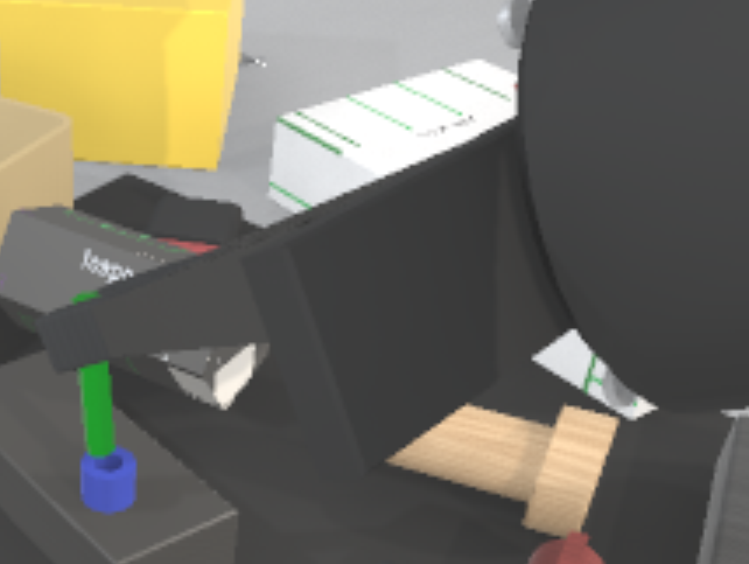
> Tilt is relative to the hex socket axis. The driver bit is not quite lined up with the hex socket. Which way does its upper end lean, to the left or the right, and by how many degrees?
To the left, 4°
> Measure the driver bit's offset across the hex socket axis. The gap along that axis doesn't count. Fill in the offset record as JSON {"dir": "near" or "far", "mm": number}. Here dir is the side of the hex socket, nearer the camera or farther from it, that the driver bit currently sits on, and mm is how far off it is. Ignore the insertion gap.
{"dir": "far", "mm": 2.2}
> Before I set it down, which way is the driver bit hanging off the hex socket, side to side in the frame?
Left
